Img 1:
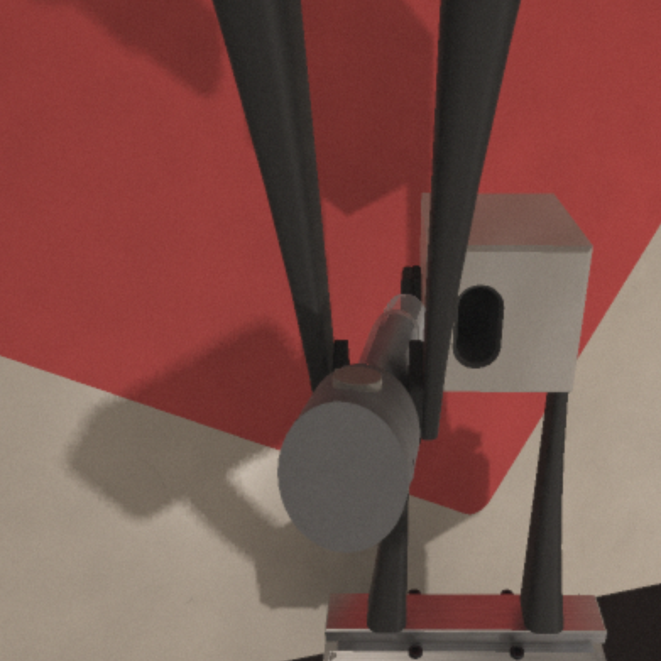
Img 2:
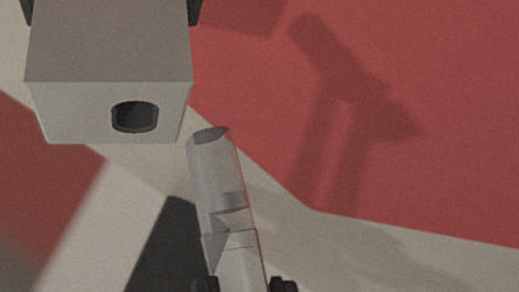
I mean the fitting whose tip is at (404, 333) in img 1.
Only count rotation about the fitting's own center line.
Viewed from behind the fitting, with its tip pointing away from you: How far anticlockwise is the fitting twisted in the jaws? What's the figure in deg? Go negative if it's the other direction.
-4
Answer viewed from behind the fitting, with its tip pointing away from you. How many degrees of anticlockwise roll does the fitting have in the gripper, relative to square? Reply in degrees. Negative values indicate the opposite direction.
-4
